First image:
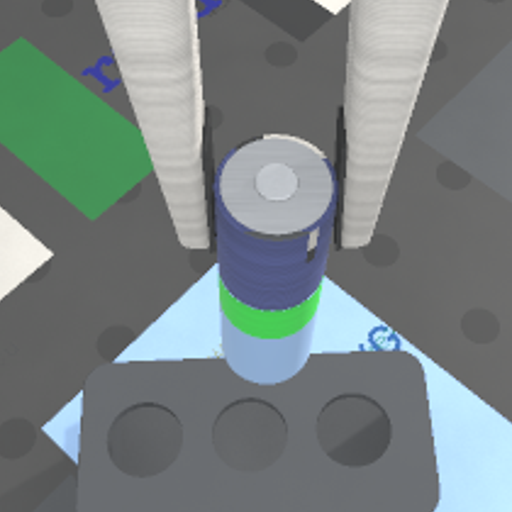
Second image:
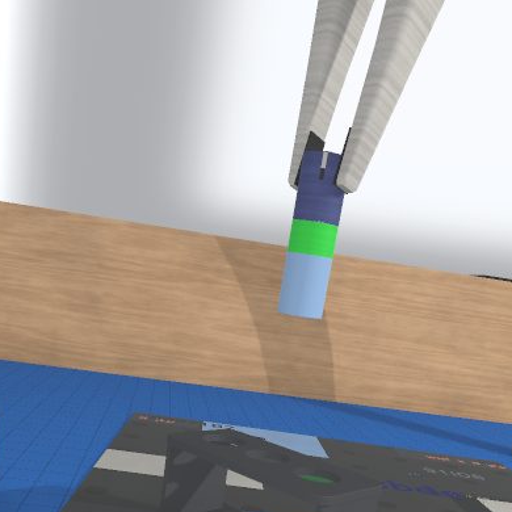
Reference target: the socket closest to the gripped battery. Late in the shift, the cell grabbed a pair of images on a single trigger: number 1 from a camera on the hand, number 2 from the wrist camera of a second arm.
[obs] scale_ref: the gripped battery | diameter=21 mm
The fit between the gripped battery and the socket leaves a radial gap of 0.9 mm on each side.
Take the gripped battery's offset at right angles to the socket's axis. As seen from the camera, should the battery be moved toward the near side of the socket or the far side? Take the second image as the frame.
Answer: far
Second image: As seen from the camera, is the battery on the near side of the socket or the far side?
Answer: near
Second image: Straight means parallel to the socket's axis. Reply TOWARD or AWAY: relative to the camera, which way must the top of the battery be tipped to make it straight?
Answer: AWAY
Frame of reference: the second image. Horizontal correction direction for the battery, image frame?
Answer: left
